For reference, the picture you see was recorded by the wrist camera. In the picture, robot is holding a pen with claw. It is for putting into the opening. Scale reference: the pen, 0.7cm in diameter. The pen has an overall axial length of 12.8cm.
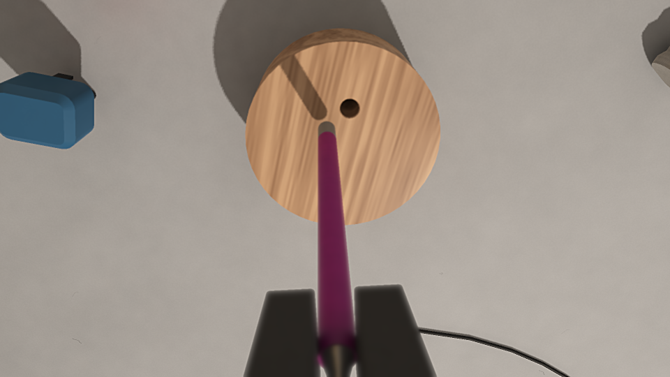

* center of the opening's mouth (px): (349, 108)
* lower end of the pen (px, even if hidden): (326, 128)
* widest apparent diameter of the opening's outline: 20 px
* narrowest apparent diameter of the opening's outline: 19 px
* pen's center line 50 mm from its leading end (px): (329, 183)
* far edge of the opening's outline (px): (350, 117)
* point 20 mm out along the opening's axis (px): (352, 124)
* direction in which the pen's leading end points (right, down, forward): [-0.03, -0.45, 0.89]
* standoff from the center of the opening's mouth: 5.4 mm
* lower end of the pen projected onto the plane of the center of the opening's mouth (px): (326, 124)
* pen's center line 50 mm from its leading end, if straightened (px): (329, 183)

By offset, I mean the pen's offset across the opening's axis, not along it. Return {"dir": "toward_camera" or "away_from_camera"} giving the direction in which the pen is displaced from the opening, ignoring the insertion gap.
{"dir": "away_from_camera"}

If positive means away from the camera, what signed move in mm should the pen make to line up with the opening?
-5.5 mm

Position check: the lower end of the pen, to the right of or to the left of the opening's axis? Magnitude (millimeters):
left, 10.3 mm
